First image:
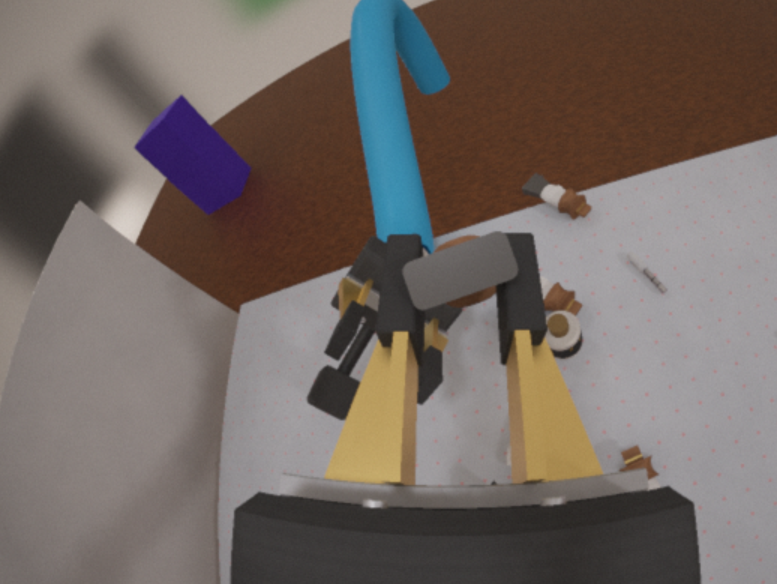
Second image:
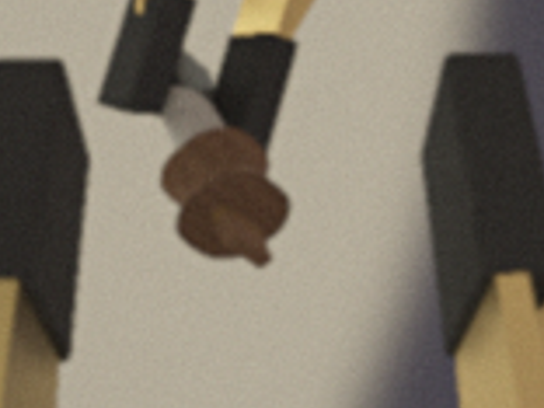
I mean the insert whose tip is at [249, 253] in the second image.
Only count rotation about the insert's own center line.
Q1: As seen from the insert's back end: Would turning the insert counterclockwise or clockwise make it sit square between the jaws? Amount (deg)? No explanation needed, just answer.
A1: Clockwise, 19°
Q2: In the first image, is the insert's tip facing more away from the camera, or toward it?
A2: Away
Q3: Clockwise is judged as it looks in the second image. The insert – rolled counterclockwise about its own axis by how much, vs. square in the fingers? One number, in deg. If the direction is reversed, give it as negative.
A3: -19
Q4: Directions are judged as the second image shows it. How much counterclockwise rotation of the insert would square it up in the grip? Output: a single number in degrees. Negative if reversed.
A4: 19
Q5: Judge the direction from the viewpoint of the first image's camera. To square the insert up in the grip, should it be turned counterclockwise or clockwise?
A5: Clockwise
